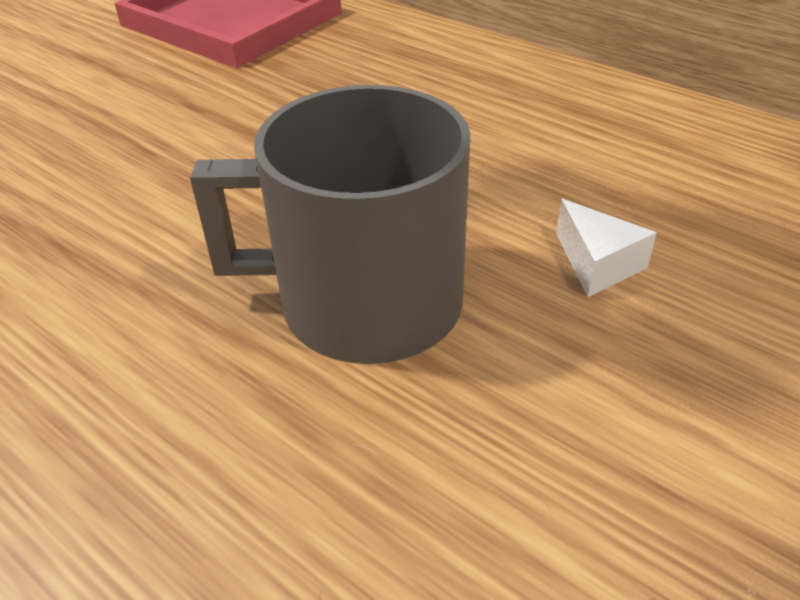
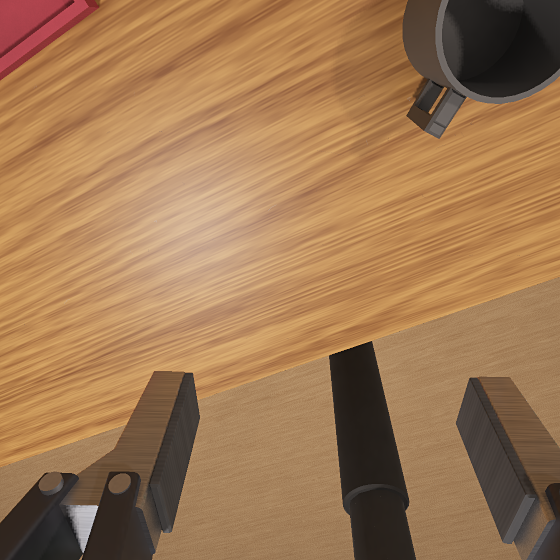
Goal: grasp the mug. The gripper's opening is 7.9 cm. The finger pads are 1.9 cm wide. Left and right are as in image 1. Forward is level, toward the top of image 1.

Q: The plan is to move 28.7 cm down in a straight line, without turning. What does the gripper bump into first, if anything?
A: The table
